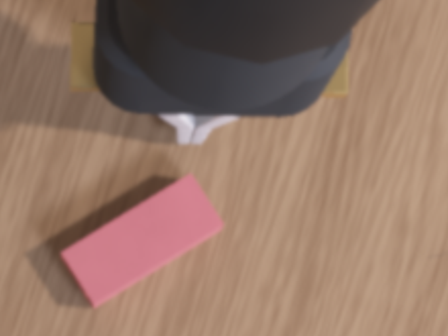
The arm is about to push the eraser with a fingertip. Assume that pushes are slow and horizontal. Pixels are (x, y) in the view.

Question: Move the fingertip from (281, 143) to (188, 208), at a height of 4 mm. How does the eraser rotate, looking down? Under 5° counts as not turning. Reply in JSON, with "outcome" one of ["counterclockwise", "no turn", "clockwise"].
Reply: {"outcome": "no turn"}
